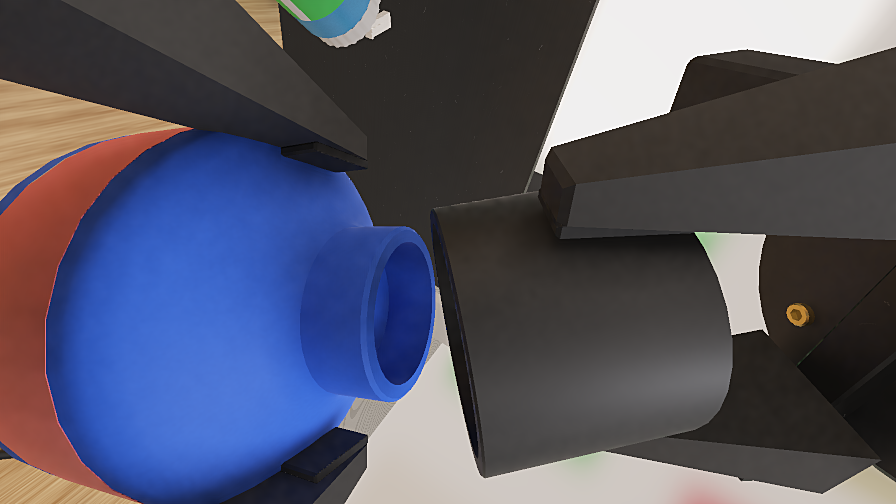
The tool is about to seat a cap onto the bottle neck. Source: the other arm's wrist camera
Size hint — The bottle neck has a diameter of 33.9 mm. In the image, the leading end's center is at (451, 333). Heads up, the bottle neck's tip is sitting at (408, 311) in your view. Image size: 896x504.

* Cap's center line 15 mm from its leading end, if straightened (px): (550, 341)
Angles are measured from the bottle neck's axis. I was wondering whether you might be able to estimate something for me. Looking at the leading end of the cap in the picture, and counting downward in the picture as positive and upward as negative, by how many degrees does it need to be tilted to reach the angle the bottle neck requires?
-15°
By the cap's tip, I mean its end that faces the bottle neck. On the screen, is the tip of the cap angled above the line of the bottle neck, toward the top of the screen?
No
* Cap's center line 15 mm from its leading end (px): (542, 315)
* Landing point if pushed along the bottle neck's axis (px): (381, 327)
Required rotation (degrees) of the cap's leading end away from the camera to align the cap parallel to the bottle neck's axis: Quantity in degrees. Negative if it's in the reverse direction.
+20
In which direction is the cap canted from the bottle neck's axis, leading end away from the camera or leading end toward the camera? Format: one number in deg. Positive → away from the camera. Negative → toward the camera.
-20
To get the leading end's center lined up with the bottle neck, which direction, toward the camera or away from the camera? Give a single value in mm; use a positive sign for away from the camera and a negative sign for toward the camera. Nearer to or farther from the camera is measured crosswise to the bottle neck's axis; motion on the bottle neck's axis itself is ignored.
+10.8
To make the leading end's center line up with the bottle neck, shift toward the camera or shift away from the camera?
Away
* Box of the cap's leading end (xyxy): [429, 209, 483, 477]
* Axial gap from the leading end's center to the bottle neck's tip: 12.4 mm
